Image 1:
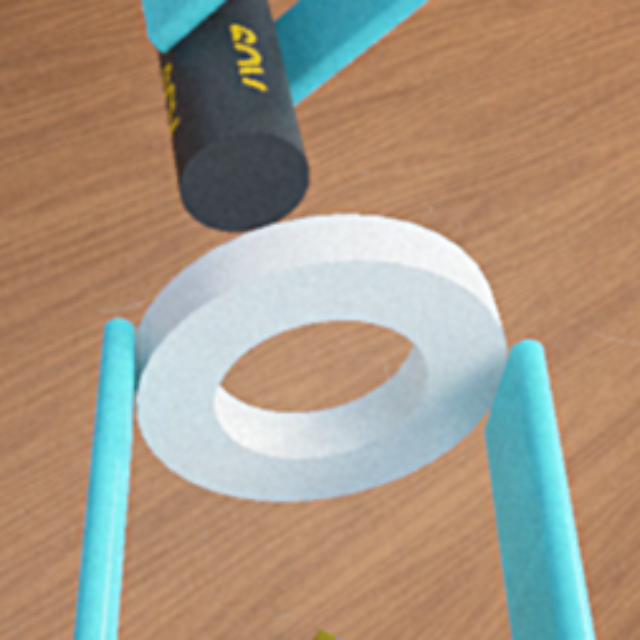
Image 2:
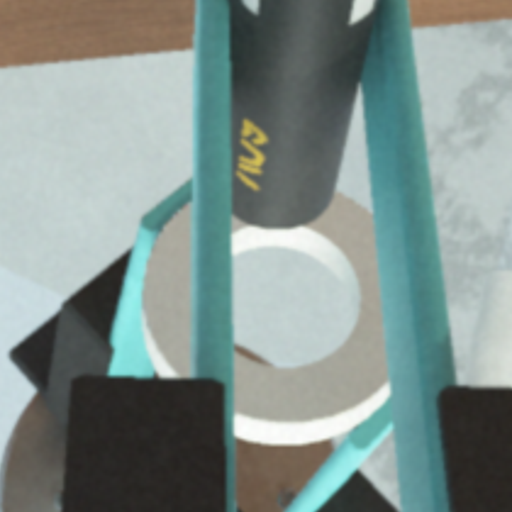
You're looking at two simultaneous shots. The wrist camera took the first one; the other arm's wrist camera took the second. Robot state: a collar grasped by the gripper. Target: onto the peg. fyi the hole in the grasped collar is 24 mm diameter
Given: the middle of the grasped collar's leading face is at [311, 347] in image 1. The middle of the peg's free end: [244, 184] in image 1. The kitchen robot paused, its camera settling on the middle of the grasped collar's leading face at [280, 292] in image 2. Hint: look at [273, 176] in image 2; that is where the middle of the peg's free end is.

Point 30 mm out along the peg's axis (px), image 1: [279, 360]
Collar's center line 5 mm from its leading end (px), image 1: [319, 380]
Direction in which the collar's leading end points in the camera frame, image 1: [-0.10, -0.78, 0.62]
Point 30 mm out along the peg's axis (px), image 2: [256, 284]
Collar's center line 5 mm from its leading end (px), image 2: [277, 307]
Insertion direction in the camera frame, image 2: [0.03, -0.62, -0.78]
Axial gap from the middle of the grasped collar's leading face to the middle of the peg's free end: 27.7 mm
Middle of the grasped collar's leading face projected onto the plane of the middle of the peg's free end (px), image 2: [299, 193]
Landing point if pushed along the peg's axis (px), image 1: [276, 186]
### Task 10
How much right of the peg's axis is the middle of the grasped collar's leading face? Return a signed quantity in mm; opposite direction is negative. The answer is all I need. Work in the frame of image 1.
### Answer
3.8
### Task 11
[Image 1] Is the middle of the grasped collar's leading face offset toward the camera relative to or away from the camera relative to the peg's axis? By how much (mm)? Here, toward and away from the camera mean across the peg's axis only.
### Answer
Away, 1.6 mm
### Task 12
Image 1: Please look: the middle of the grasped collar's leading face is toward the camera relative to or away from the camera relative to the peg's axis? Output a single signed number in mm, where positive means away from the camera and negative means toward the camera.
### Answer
1.6
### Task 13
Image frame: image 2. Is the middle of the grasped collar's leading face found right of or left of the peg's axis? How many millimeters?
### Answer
Right, 3.7 mm
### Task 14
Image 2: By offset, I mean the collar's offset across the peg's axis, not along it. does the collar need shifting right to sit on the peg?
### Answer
no
